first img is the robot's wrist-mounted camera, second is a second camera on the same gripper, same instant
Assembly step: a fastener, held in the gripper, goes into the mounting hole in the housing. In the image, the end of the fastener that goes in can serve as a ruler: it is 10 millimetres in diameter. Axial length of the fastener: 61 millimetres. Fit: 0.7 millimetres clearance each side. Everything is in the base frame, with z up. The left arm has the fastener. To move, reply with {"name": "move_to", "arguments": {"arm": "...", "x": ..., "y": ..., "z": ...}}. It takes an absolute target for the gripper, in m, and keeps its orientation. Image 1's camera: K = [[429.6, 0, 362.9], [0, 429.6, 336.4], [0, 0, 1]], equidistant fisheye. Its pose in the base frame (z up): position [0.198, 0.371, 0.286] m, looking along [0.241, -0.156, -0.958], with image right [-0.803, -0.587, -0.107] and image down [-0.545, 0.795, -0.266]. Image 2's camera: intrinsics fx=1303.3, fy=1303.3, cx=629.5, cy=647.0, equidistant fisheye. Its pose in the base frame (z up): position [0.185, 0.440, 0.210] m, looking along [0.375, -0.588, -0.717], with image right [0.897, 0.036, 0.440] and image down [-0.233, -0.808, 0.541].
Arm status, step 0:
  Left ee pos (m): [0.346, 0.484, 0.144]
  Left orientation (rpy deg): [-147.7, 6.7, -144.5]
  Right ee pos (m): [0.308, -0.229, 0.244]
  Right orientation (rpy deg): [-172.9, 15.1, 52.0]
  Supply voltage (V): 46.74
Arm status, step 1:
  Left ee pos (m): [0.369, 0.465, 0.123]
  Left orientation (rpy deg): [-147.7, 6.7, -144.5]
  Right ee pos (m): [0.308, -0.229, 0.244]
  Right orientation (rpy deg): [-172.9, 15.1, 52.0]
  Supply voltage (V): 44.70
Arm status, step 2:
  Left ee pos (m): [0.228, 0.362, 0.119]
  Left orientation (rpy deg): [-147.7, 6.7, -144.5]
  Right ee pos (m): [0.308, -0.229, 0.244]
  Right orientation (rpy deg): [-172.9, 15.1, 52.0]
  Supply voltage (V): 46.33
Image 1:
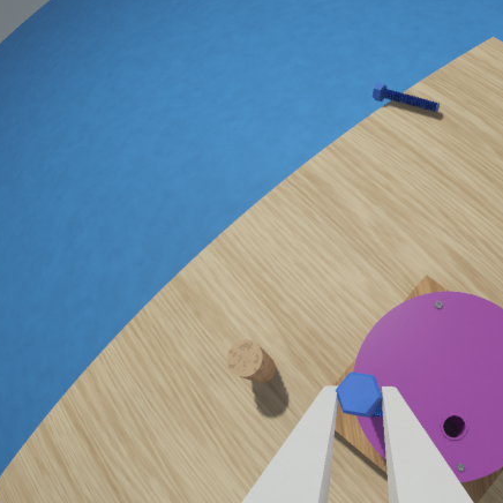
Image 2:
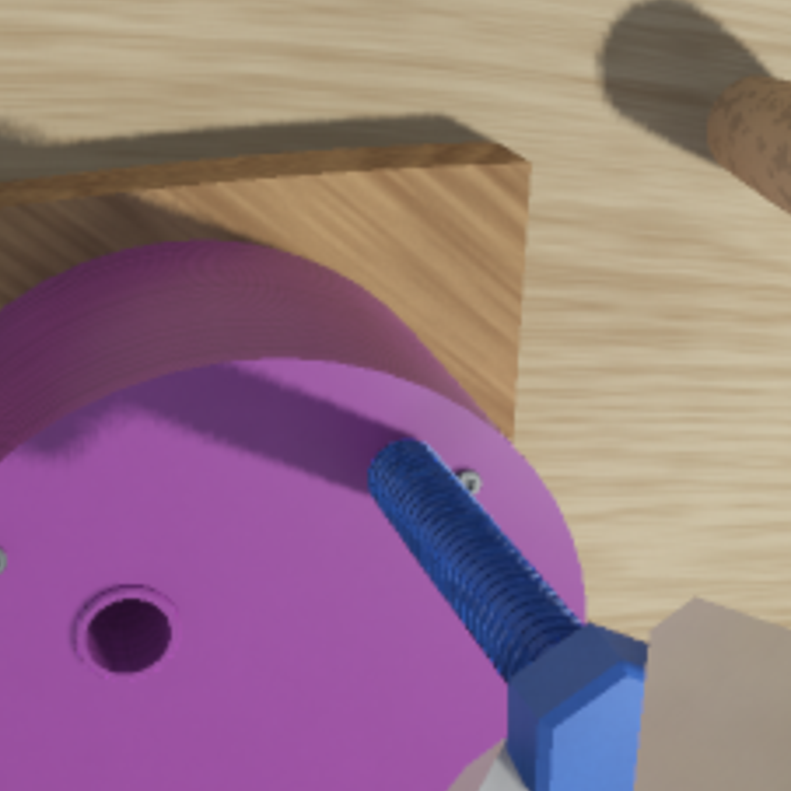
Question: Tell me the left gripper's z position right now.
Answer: 0.119 m
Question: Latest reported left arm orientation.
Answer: [-147.7, 6.7, -144.5]
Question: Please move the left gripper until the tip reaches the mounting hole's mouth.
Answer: {"name": "move_to", "arguments": {"arm": "left", "x": 0.190, "y": 0.347, "z": 0.119}}
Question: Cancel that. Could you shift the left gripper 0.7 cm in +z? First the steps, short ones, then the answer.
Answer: Now at [0.228, 0.362, 0.119]
Move by [0.000, 0.000, 0.007]
x: 0.228 + 0.000 = 0.228
y: 0.362 + 0.000 = 0.362
z: 0.119 + 0.007 = 0.126
Final answer: {"name": "move_to", "arguments": {"arm": "left", "x": 0.228, "y": 0.362, "z": 0.126}}
